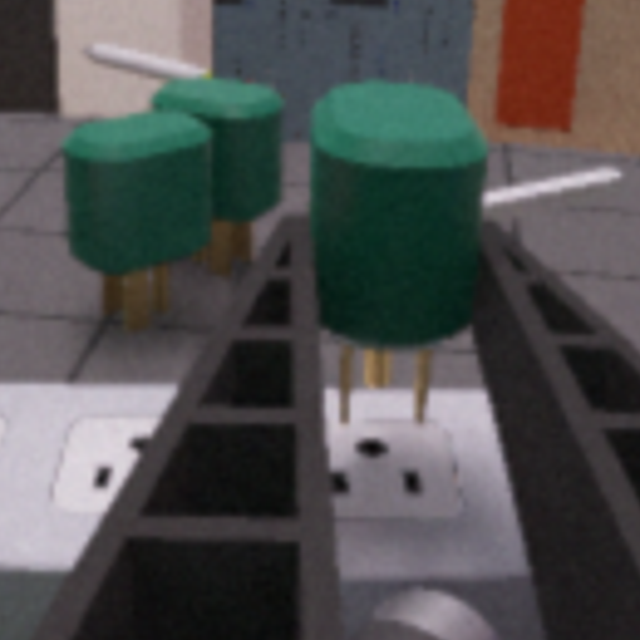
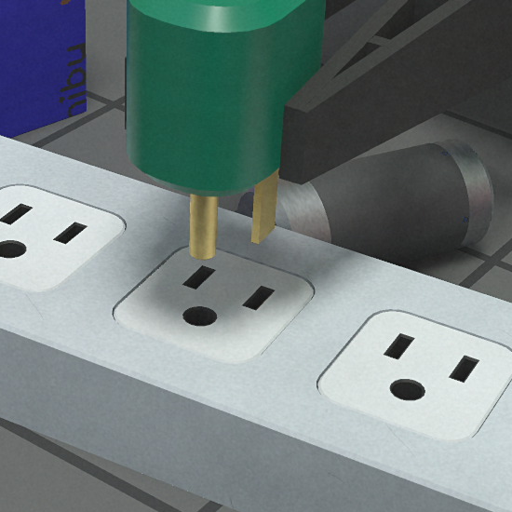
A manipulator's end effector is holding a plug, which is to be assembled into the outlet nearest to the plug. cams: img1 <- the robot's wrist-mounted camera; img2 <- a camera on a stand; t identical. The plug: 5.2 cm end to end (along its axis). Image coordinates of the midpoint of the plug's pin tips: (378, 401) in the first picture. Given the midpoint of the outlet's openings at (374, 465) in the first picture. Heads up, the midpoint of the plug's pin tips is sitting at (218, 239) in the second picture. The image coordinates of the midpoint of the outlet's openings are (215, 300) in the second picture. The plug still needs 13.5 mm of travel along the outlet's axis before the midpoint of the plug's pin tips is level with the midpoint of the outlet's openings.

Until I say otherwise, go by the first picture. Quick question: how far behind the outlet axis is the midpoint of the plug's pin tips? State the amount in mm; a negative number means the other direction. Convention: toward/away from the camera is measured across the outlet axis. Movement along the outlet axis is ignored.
0

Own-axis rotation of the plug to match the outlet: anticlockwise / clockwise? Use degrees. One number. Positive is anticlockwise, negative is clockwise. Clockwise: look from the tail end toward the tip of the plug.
0
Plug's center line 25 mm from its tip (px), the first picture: (388, 268)
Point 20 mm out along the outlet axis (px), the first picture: (381, 368)
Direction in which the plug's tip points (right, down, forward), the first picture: [-0.03, 0.88, 0.47]
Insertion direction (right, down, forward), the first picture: [-0.03, 0.88, 0.48]
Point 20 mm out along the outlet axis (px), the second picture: (220, 208)
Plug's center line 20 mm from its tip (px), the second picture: (222, 141)
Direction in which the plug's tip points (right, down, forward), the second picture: [-0.08, 0.81, 0.59]
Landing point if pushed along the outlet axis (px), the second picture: (215, 300)
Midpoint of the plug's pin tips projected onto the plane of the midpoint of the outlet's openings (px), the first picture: (374, 465)

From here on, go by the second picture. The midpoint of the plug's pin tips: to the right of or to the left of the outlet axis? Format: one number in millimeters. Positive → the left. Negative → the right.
0
